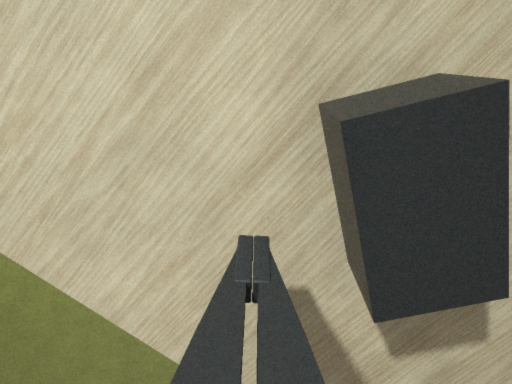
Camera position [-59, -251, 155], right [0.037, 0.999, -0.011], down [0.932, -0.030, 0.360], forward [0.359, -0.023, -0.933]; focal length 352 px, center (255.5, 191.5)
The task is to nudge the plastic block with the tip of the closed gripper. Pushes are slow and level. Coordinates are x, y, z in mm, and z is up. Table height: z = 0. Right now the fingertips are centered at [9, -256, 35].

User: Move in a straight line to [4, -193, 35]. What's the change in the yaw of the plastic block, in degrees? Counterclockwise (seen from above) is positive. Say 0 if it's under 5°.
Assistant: 20

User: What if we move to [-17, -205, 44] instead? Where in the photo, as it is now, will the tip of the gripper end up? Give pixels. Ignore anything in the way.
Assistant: [402, 185]

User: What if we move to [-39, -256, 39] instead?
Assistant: [247, 123]
